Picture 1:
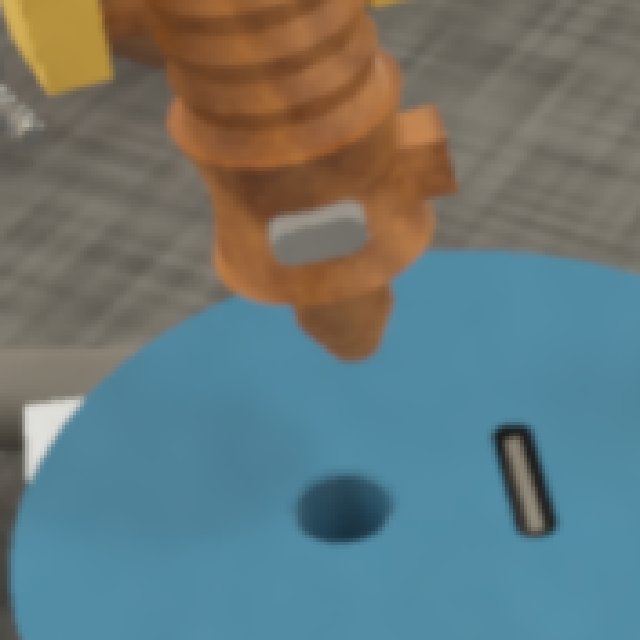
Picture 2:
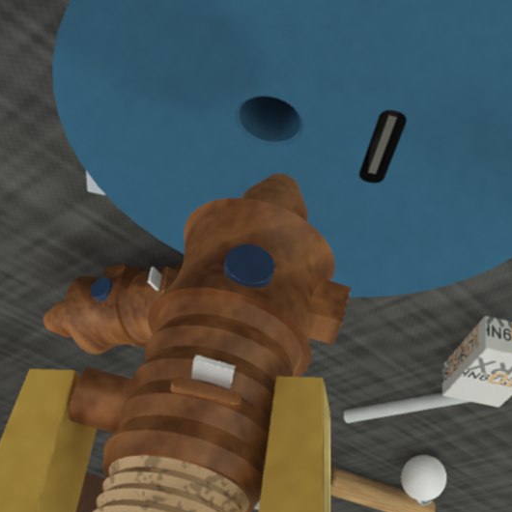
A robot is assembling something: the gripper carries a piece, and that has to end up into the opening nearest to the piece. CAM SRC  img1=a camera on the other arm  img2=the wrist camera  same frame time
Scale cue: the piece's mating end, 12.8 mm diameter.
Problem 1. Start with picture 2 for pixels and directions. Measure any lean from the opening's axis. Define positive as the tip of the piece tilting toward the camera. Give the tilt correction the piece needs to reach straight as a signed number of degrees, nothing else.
2.9

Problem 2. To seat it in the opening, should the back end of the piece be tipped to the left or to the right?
right

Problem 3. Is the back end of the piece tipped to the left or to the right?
left

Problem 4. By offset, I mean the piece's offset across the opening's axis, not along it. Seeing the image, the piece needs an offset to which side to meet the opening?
The left

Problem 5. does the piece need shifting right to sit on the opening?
no

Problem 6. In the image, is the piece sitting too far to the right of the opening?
Yes

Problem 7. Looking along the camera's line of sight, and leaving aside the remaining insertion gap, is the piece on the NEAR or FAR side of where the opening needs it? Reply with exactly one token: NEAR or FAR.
NEAR
